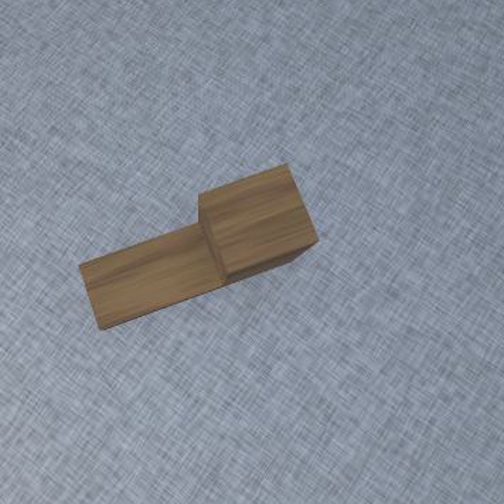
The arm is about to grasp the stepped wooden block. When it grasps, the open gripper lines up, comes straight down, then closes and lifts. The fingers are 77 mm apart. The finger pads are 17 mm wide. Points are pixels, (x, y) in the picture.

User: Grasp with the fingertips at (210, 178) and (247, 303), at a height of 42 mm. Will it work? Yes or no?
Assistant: Yes
